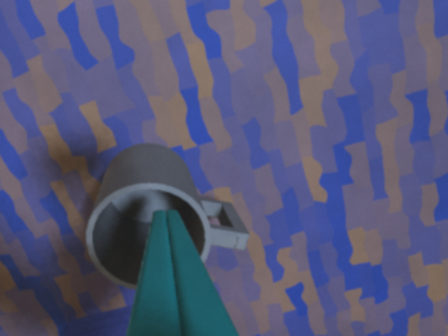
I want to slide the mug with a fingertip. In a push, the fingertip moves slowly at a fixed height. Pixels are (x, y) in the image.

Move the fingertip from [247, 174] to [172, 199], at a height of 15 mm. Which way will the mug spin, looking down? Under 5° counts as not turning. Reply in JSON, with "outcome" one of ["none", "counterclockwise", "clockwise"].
{"outcome": "clockwise"}
